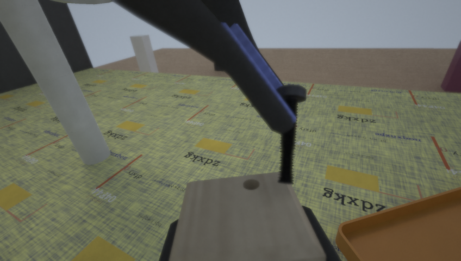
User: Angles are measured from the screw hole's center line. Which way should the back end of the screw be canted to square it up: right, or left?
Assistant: It should be canted left.

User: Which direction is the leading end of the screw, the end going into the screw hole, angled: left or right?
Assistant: left

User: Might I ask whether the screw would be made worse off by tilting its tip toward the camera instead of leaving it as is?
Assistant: Yes

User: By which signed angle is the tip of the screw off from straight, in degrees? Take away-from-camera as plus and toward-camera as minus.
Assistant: -32.8°

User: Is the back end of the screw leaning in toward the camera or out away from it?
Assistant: away

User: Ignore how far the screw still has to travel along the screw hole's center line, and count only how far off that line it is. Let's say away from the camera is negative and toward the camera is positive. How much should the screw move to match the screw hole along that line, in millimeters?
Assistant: -3 mm

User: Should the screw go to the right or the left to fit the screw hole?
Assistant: It should go to the left.

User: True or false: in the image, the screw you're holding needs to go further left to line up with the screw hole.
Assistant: True
